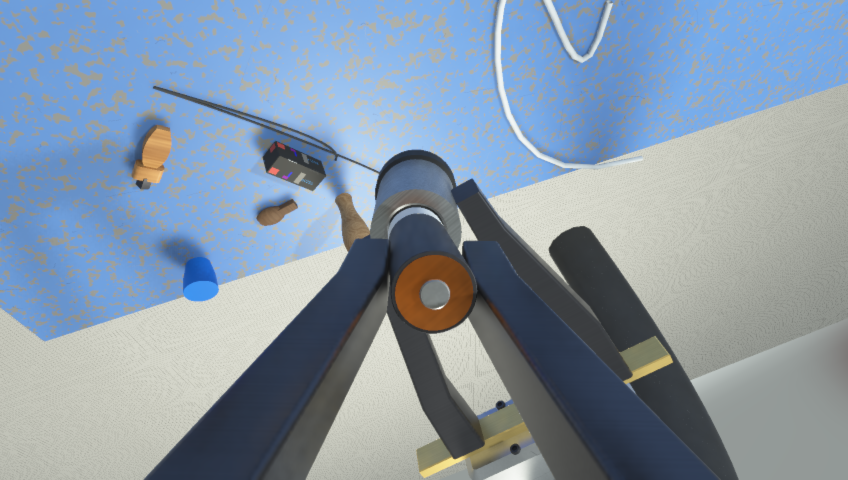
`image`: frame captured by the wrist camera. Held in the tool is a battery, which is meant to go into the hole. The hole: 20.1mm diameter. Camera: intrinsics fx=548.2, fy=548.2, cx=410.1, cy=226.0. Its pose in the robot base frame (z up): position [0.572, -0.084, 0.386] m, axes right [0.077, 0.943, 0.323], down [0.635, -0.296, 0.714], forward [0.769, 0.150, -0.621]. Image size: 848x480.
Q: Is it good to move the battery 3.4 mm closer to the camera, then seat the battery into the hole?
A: No. That move goes the wrong way. Swing the battery's back end 3.4° left and 10.7° farther from the camera, pivoting on its tip. Shift the battery 3.4 mm farther from the camera. Then push it straight in.

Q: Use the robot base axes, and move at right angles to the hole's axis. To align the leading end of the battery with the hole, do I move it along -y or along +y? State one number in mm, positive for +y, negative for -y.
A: -0.8

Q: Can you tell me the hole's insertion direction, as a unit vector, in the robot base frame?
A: [0.50, 0.25, -0.83]

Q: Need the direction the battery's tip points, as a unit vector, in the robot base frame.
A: [0.64, 0.15, -0.75]
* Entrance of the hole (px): (415, 233)
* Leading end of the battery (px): (415, 234)
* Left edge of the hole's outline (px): (386, 233)
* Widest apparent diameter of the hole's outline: 58 px
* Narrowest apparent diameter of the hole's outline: 54 px
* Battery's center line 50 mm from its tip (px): (428, 274)
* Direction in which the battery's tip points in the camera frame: [-0.05, -0.17, 0.98]
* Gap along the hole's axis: 10.1 mm
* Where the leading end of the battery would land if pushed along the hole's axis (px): (415, 224)
